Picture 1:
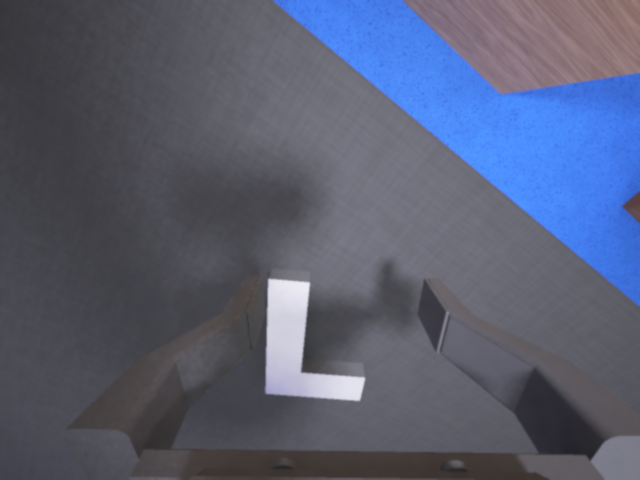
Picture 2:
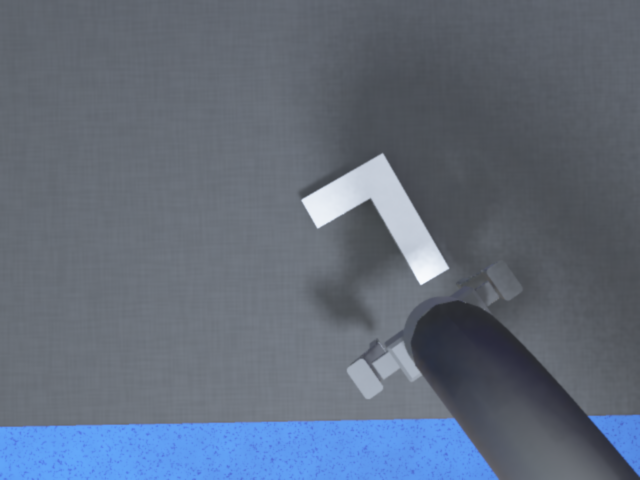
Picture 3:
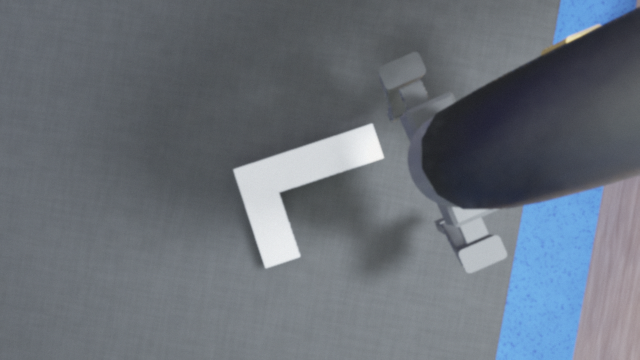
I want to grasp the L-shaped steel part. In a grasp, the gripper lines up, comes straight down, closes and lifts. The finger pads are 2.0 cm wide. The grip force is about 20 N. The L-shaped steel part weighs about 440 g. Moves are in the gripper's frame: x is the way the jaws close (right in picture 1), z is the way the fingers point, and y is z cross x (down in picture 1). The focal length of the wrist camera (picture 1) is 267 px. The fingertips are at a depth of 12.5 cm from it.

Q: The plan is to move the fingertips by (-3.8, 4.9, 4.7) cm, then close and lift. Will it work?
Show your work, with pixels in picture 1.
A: Open fingertips: (228, 312) and (332, 313)
Their height above the table: 0.9 cm
Way in: clear.
The fingers overlap it by 0.5 cm from their tips.
Width at the pads: 2.6 cm
Once gripped, the pads press on it head-on.
Weight: about 440 g
Center of mass: (301, 351), 3.9 cm horizontally from the middle of where it's gripped
The pads can hold that.
Answer: Yes.

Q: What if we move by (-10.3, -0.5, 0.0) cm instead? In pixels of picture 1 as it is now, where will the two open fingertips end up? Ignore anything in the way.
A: (39, 283) and (197, 285)
